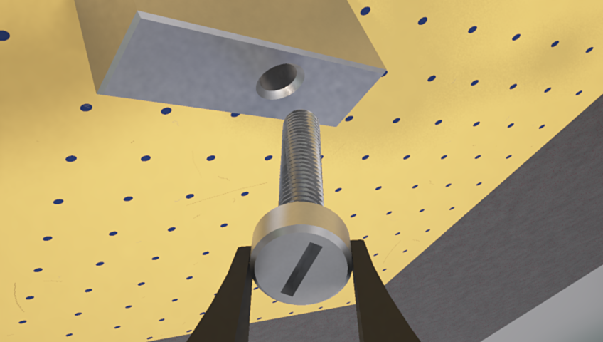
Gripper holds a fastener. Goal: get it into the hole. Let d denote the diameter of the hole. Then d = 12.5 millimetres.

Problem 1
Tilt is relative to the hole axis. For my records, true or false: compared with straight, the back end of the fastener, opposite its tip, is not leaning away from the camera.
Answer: True

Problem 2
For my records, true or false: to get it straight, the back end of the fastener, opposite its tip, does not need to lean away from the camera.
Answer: False

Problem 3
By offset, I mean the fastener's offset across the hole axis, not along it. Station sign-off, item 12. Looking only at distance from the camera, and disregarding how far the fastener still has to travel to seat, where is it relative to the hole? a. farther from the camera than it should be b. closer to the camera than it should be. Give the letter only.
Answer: a

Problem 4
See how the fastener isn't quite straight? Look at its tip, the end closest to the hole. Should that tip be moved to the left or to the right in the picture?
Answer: Left

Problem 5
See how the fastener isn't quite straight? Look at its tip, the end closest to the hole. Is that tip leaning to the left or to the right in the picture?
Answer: Right

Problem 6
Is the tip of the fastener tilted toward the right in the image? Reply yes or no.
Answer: yes
